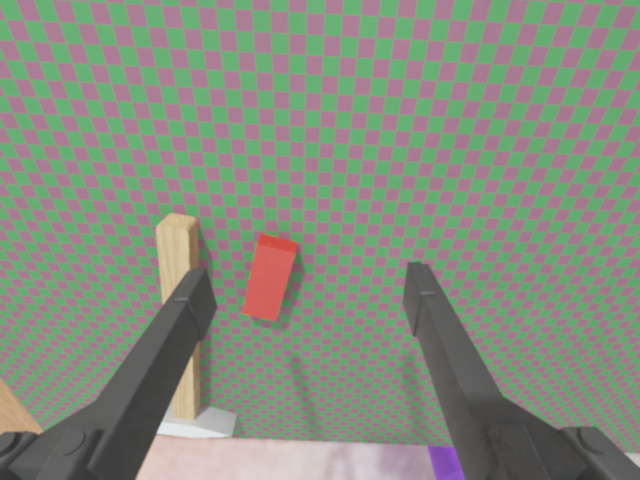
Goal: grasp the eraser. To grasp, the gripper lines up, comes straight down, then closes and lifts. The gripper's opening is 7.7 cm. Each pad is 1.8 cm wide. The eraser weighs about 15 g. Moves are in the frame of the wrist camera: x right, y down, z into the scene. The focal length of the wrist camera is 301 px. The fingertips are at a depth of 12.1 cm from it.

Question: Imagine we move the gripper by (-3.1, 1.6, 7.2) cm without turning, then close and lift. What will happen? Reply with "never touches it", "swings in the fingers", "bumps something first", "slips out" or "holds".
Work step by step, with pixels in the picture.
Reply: Open fingertips: (205, 295) and (324, 292)
Their height above the table: 1.9 cm
Way in: clear.
Between the pads: nothing. They close 0.6 cm short of it.
Answer: never touches it

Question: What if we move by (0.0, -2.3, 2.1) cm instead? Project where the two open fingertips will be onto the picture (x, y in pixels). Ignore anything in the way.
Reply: (229, 233) and (392, 227)

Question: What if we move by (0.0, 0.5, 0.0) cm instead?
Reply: (212, 299) and (404, 295)
